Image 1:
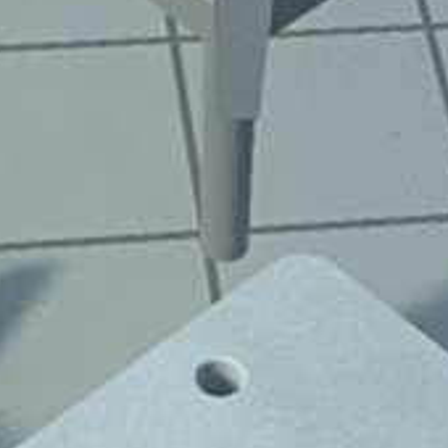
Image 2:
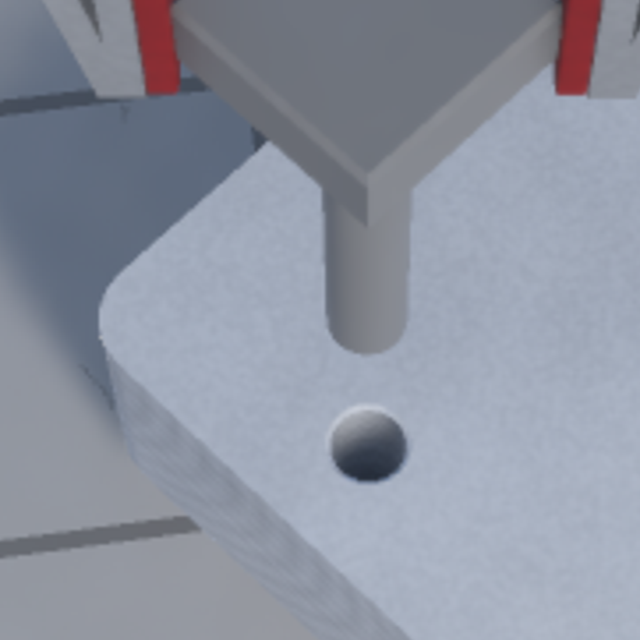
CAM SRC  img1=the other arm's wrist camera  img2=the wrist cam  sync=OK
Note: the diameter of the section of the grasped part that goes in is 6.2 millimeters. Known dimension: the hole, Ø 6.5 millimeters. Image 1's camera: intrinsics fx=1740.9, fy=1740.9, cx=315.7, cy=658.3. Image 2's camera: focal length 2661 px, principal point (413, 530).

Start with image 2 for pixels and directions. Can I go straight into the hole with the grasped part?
Yes. It's lined up and straight, so slide it straight in.
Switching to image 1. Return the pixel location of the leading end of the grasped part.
(224, 244)
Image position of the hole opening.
(219, 376)
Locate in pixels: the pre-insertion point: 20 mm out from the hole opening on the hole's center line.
(223, 277)
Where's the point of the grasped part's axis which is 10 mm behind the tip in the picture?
(226, 185)
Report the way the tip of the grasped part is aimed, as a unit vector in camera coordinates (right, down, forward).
[-0.07, 0.50, 0.86]
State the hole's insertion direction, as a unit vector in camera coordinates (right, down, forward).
[-0.07, 0.50, 0.86]
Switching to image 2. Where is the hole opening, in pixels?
(368, 444)
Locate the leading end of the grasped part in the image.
(366, 317)
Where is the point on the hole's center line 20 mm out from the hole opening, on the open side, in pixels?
(368, 348)
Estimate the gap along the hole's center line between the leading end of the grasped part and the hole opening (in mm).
25.8 mm
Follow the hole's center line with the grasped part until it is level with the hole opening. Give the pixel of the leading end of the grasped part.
(366, 444)
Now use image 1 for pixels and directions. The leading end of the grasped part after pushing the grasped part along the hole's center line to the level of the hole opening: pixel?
(219, 375)
